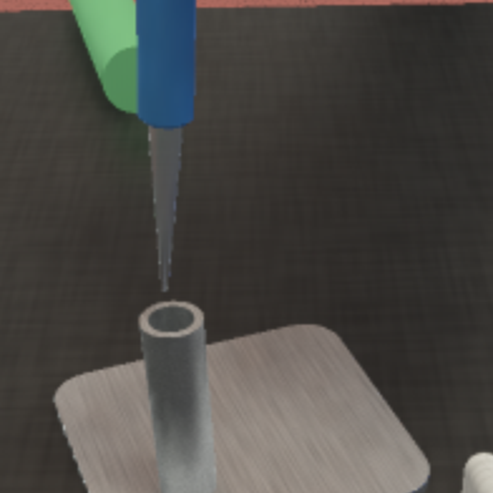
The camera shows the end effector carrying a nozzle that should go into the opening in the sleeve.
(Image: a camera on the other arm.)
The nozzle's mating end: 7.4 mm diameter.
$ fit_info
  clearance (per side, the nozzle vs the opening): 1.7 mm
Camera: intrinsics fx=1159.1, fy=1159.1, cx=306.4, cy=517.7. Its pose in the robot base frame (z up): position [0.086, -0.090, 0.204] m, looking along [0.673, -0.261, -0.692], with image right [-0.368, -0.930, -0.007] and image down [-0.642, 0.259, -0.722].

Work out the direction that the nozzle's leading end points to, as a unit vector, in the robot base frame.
[-0.02, 0.11, -0.99]
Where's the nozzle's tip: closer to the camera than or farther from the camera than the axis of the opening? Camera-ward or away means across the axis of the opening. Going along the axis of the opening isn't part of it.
Farther
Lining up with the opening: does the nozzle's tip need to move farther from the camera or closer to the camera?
Closer
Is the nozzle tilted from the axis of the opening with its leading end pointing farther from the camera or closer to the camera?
Closer
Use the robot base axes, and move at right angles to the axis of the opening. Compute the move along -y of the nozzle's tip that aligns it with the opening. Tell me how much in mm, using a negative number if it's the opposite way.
0.4
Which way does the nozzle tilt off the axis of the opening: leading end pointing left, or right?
Left
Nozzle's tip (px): (164, 290)
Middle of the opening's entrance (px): (171, 319)
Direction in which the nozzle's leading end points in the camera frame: [-0.09, 0.76, 0.65]
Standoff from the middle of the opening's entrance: 6.5 mm
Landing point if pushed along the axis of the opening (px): (167, 314)
